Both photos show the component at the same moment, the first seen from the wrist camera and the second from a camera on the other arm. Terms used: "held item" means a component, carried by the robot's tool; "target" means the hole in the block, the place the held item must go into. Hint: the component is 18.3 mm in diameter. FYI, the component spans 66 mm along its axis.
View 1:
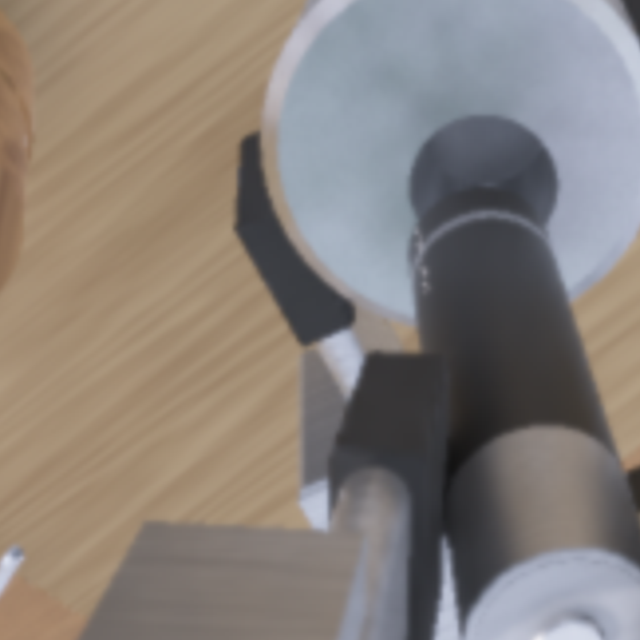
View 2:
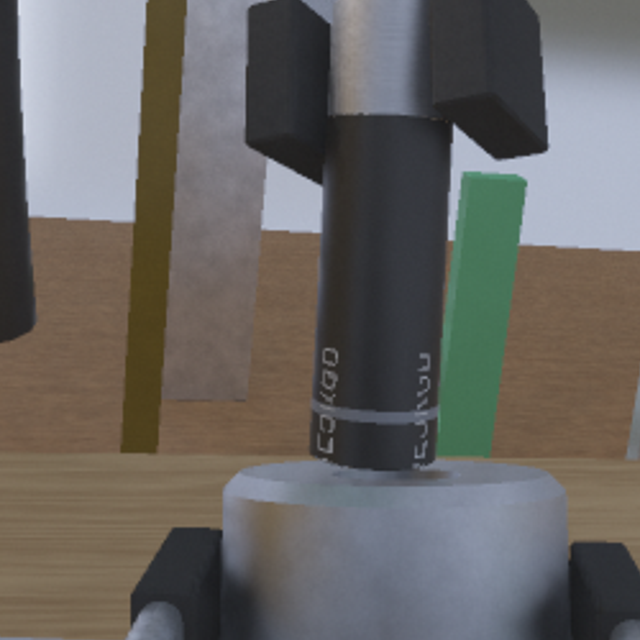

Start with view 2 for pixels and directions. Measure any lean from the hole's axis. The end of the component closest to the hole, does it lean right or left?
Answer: It leans left.
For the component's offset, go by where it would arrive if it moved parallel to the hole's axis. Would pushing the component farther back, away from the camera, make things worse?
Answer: No
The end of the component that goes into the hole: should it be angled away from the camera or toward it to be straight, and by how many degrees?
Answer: Toward the camera, 10°
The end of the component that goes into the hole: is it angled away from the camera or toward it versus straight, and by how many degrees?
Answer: Away from the camera, 10°
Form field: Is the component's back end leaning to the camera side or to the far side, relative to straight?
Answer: The back end leans 10° to the camera side.
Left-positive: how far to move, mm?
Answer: -4 mm
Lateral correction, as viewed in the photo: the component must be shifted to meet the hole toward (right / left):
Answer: Right
